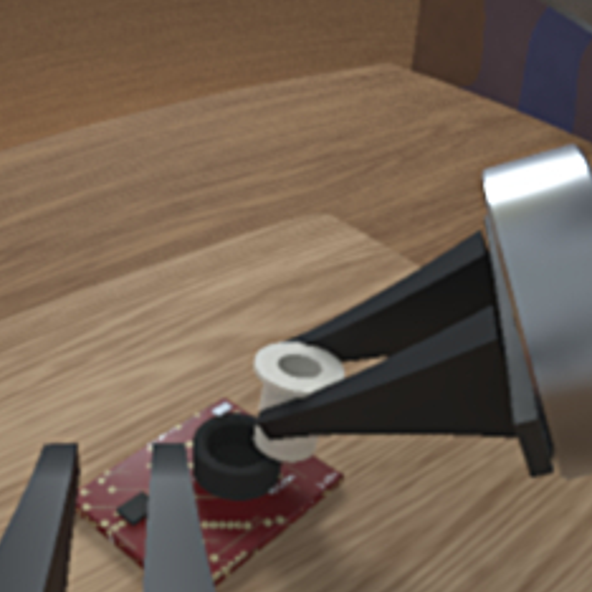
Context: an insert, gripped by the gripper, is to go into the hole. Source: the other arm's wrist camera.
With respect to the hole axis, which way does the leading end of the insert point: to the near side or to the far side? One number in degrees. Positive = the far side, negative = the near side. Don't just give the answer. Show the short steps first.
If it were straight, the insert would be seen about 48° from end-on
It's seen about 53° from end-on
Its back end leans 53 - 48 = 5° to the far side, so its leading end points to the near side
=> -5

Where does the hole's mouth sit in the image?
(238, 441)

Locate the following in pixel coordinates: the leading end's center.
(285, 441)

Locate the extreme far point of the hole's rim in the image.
(241, 420)

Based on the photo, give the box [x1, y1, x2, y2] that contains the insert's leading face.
[254, 422, 316, 461]

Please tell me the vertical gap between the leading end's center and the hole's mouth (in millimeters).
1.4 mm

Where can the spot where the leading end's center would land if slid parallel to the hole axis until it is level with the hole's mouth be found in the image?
(285, 444)

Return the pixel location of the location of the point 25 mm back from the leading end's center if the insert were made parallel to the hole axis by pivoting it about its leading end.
(294, 375)

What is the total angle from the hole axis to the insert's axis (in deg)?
6°
